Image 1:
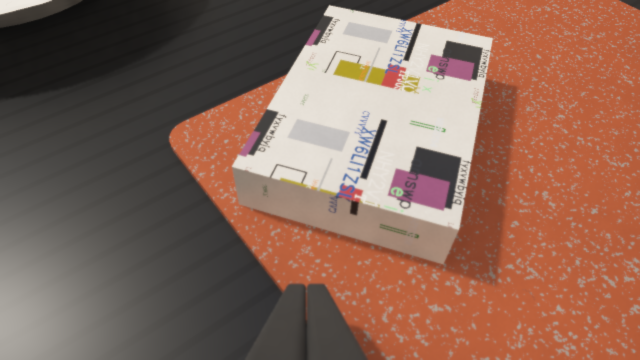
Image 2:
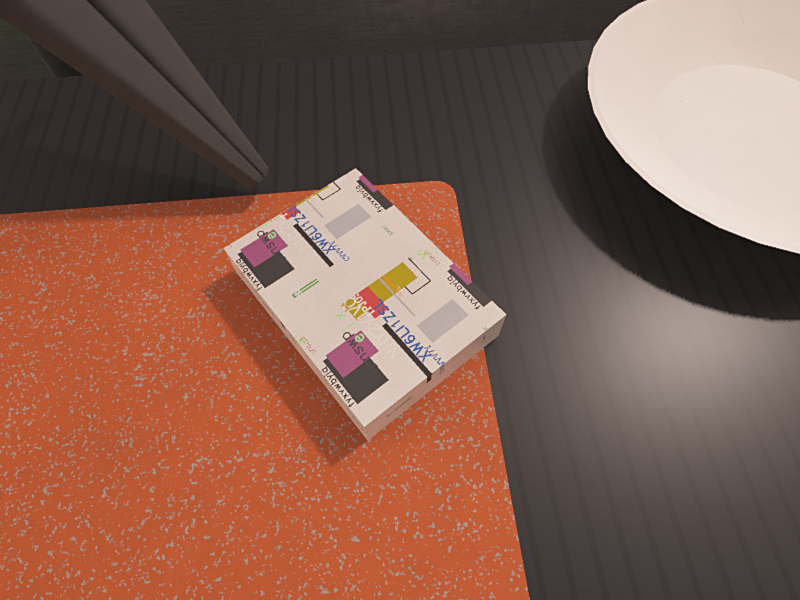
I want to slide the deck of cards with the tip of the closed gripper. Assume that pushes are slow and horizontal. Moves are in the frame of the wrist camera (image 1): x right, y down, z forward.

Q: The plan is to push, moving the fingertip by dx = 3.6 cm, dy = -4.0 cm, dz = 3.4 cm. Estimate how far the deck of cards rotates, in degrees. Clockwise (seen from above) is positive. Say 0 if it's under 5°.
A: -19

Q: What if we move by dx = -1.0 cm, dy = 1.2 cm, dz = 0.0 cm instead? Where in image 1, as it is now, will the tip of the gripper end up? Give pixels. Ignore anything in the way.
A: (266, 347)

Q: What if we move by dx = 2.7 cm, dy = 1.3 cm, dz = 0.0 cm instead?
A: (409, 351)

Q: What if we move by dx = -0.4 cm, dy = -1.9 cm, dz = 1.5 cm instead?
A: (295, 224)
